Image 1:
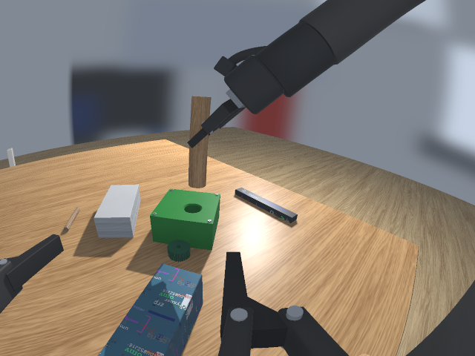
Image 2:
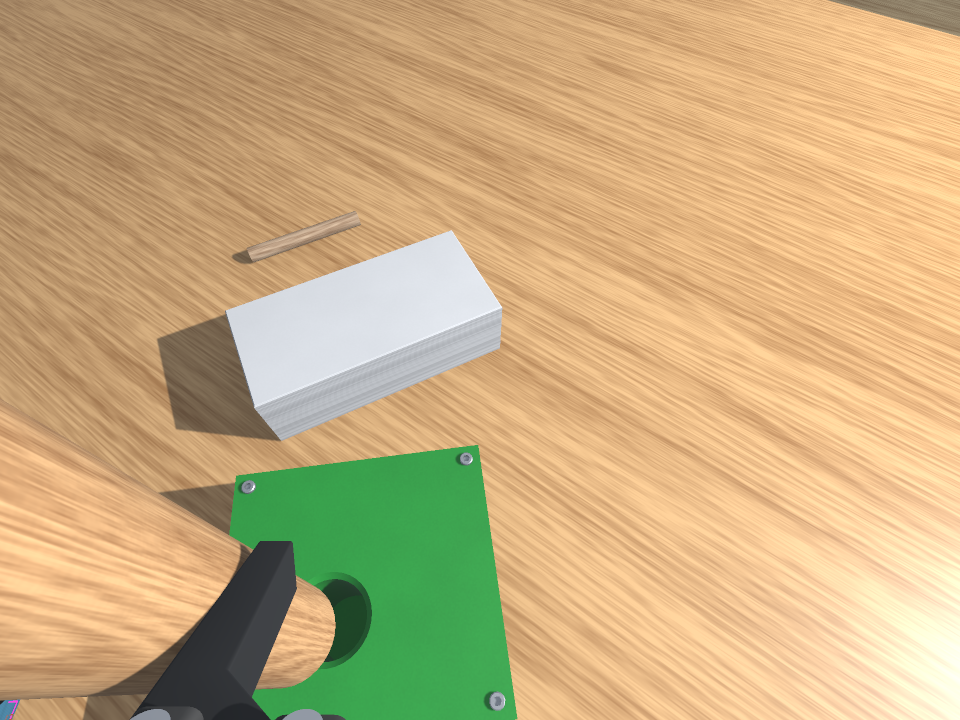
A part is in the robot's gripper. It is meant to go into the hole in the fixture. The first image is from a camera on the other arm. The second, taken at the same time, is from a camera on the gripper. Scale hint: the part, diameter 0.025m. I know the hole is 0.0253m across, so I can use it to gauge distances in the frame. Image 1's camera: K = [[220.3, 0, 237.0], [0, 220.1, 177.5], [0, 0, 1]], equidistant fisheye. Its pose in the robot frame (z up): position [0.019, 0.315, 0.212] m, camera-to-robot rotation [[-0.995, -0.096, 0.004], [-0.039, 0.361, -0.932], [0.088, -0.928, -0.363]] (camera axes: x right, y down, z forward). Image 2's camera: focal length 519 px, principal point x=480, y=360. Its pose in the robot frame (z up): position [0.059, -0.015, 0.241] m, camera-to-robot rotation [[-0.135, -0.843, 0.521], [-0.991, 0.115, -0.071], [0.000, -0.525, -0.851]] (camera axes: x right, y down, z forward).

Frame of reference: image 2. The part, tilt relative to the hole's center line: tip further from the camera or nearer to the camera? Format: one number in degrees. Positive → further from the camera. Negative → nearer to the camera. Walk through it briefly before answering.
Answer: Tip at x=287, y=632
50 mm back along its center line: x=204, y=611
If it were straight, that would be at x=200, y=610
The difference has a component of 3.4 px nearer to the camera
At about 5.15 px/mm, that's 3.4 / 5.15 = 0.7 mm
Its tail end leans asin(0.7 / 50) = 1° that way, so its tip points further from the camera
Final answer: 1
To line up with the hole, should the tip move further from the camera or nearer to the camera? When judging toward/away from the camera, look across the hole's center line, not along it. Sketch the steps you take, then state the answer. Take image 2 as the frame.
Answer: Image 2: tip at x=287, y=632, hole at x=328, y=618
Image 1: tip at x=197, y=184, hole at x=192, y=208
Let g be the gap along the axis, d the offset away from image 2's camera, and s the offset downward in image 2
s ≈ 6.7 mm
In image 2 it looks 8.2 mm out along the axis: 0.27 g + 0.96 d - 0.06 s = 8.2
In image 1 it looks 33.1 mm out along the axis: 0.87 g - 0.4 d - 0.29 s = 33.1
Solving: g = 39.3 mm, d = -2.1 mm
Final answer: Further
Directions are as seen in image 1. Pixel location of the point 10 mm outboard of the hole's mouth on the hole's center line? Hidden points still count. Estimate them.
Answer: x=192, y=202
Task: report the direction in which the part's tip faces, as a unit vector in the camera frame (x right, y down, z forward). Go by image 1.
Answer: [-0.09, 0.93, 0.35]
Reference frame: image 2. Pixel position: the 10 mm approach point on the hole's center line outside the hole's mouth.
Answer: x=320, y=615
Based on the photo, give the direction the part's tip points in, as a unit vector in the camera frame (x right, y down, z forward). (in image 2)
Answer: [-0.01, 0.52, 0.85]
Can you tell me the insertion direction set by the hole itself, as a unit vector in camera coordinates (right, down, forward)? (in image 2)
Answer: [0.00, 0.53, 0.85]
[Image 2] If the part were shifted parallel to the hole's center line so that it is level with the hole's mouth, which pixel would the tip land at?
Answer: x=325, y=642
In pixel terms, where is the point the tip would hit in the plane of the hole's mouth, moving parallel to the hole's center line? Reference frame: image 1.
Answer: x=196, y=208
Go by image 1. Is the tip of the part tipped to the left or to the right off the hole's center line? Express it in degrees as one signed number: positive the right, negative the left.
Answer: 0
